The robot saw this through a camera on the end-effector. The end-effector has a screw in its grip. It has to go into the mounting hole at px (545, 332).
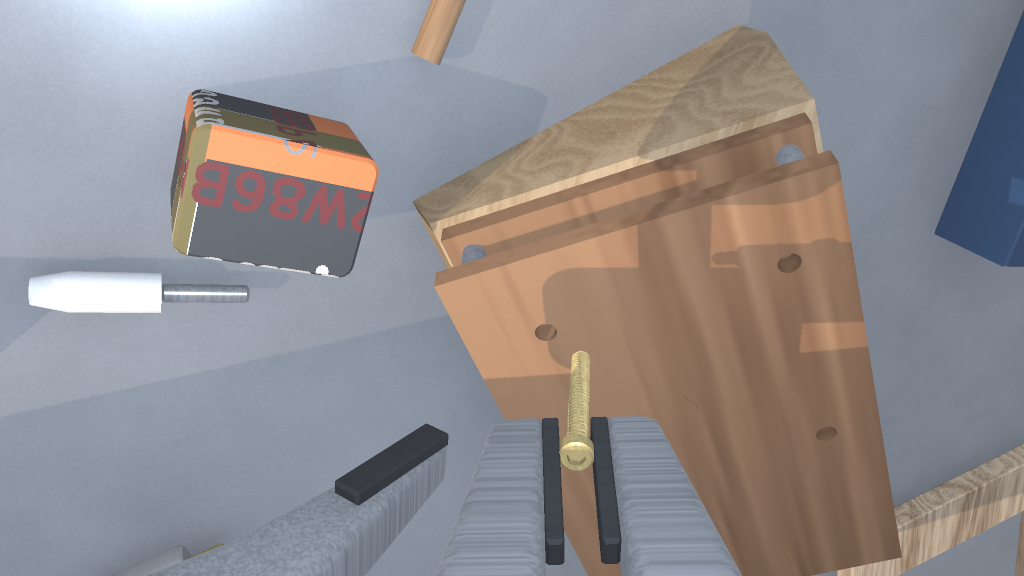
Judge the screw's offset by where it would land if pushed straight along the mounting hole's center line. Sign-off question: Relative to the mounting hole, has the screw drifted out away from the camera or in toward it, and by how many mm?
In toward the camera, 21.7 mm

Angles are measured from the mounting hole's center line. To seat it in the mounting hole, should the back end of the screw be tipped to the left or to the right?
right

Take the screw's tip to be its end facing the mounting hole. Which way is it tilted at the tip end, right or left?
right

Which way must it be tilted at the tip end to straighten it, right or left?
left

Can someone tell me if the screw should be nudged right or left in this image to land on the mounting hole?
It should be nudged left.

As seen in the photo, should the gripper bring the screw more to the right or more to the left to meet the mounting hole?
It should bring it more to the left.

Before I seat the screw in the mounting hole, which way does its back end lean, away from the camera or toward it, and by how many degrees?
Toward the camera, by 11 degrees.

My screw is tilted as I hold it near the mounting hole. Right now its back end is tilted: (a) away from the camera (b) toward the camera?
b

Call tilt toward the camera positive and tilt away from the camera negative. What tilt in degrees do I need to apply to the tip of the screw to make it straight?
+11°
